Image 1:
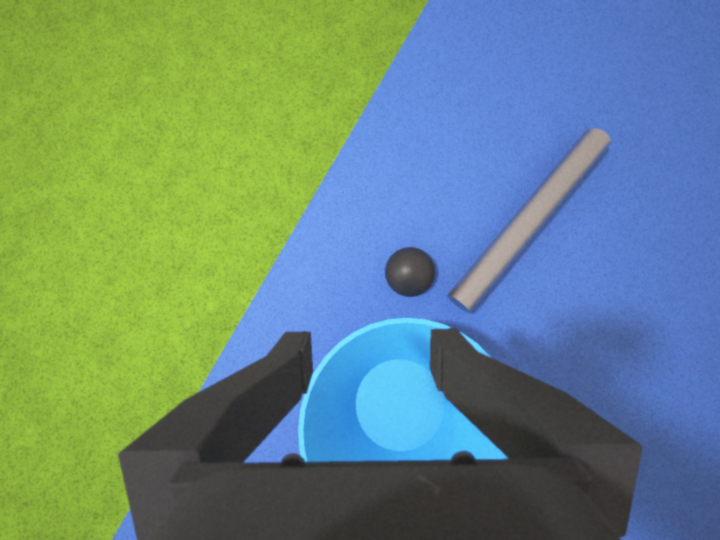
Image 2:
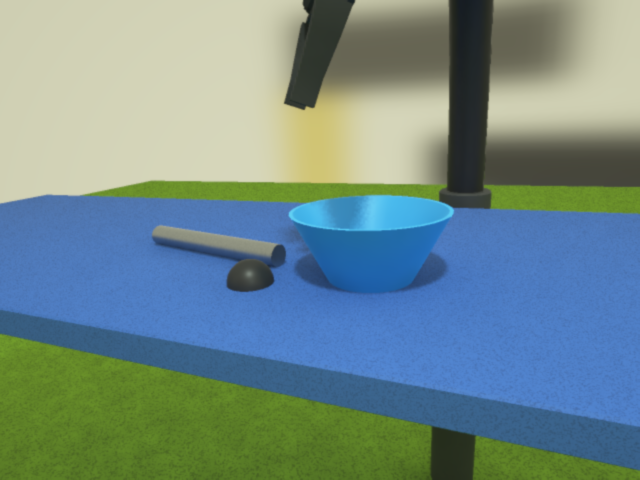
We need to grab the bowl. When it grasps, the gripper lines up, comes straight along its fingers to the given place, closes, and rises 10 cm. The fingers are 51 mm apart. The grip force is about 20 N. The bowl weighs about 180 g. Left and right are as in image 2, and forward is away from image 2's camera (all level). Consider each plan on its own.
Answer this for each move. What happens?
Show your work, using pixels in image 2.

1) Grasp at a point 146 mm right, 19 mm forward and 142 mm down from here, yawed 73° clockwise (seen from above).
Open fingertips: (438, 258) and (479, 249)
Their height above the table: 25 mm
Way in: a finger hits the bowl at (444, 219).
Answer: A finger hits the bowl on the way in.

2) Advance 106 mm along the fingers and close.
Open fingertips: (262, 219) and (264, 232)
Their height above the table: 68 mm
Way in: clear.
Between the pads: nothing. They close 14 mm to the side of it.
Answer: The fingers miss it, and close on air.
